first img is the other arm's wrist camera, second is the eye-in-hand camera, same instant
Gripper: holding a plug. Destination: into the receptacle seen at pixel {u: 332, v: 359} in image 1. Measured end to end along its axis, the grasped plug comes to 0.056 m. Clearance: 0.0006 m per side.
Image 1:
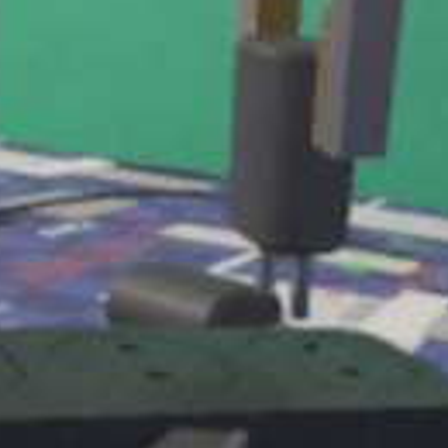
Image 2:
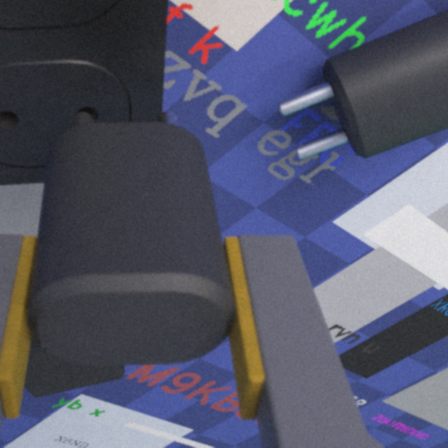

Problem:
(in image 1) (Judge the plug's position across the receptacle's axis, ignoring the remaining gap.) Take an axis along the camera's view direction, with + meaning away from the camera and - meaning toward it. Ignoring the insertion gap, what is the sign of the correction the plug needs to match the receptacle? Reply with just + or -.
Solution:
-

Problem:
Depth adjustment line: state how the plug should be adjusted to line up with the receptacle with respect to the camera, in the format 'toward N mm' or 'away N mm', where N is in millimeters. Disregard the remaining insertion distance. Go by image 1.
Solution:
toward 14.1 mm

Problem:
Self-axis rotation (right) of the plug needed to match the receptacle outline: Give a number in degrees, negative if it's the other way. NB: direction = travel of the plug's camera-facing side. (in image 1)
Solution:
0

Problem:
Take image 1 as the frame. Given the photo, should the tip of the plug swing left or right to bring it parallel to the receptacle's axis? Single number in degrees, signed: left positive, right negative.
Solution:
2

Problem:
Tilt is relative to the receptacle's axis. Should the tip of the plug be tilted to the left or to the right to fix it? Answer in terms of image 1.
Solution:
The tip should be tilted to the left.

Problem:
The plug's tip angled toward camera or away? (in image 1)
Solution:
away
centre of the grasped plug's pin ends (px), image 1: x=281, y=305
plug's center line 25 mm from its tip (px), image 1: x=288, y=193
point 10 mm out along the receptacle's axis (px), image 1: x=337, y=313
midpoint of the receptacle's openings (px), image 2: x=47, y=117
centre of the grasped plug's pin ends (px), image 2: x=124, y=118
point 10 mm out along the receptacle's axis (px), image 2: x=46, y=145
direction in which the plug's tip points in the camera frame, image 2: [-0.02, -0.59, 0.81]
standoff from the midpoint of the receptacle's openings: 7.4 mm
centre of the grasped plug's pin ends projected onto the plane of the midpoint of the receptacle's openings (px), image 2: x=122, y=98
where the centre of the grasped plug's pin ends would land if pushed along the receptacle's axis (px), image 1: x=277, y=338

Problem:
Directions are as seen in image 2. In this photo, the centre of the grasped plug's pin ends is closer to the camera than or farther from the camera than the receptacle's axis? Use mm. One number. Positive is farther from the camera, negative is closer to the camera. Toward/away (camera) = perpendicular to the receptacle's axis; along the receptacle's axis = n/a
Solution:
-4.6

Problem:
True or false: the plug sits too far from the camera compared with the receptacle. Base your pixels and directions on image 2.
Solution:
False
